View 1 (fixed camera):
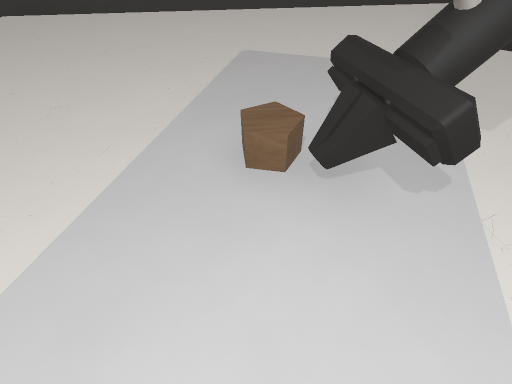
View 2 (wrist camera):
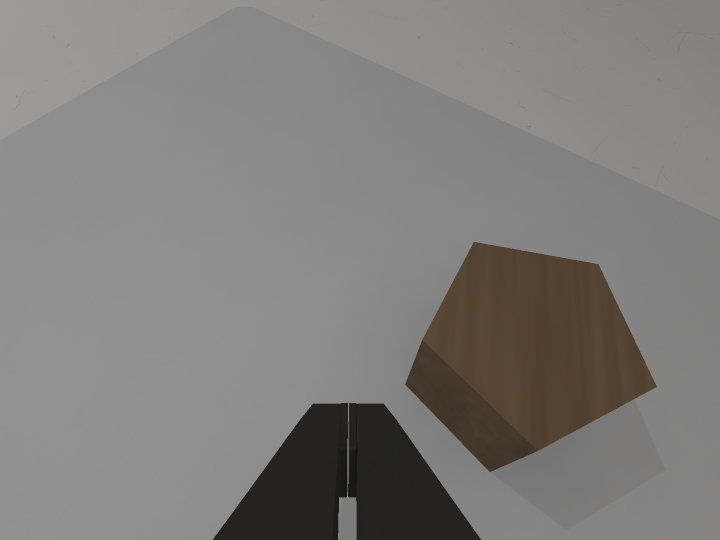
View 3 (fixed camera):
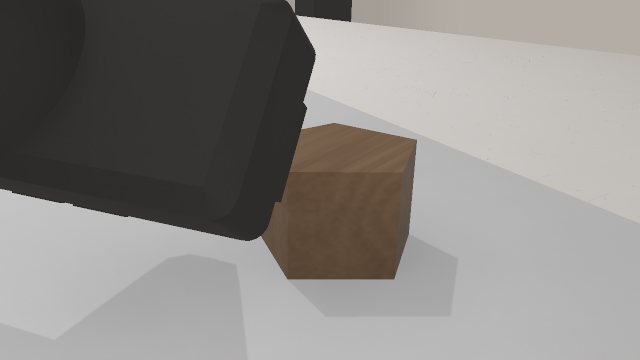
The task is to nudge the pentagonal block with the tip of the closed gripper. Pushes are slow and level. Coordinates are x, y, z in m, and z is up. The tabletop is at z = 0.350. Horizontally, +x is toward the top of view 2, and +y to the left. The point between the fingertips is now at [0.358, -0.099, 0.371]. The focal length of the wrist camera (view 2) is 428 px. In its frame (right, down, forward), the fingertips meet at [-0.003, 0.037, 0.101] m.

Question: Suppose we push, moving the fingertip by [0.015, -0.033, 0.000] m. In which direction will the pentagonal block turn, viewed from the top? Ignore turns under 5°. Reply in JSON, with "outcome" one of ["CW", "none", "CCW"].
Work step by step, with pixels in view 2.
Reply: The push goes from [348, 425] to [478, 365].
In view 2, it goes mostly right.
The center of mass is at [512, 355]. Projected to the push's height, it's at [517, 349].
The push's line passes through the center of mass.
Pushing right, through the center of mass, slides it with almost no turn.
Answer: {"outcome": "none"}
